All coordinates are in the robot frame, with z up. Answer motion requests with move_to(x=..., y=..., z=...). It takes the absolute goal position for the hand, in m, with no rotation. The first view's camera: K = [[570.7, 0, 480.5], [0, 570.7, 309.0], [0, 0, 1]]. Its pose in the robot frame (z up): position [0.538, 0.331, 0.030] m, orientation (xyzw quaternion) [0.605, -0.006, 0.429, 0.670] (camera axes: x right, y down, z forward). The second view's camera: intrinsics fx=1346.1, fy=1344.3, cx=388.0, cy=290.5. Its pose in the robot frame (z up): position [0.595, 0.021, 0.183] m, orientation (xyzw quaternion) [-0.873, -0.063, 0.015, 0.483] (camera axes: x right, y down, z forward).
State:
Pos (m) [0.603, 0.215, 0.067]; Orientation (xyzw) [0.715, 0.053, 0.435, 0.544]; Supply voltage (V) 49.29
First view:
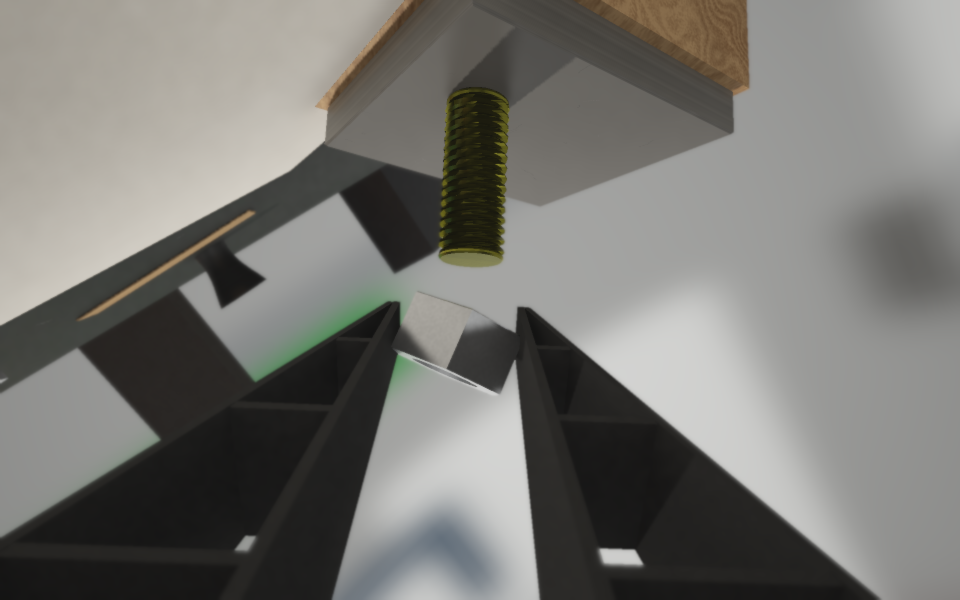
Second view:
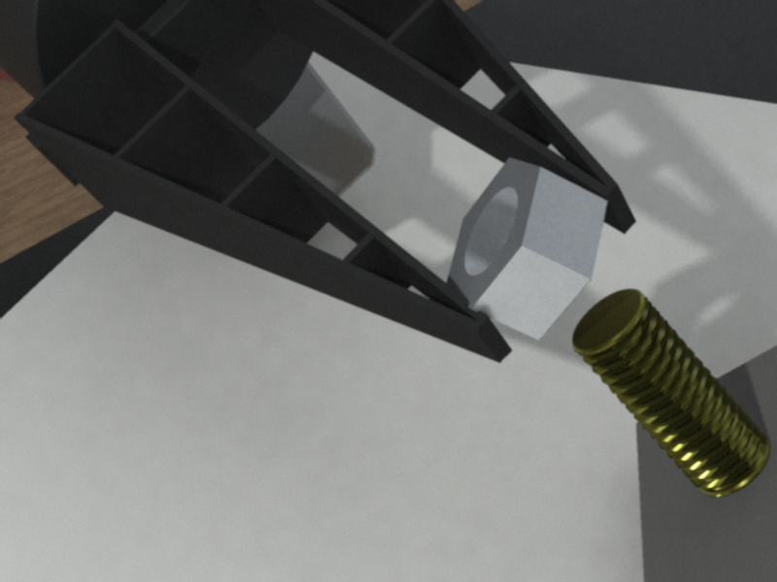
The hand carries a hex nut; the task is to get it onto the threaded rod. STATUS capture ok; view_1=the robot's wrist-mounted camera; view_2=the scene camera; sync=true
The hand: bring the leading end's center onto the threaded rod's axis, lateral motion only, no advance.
move_to(x=0.603, y=0.215, z=0.067)
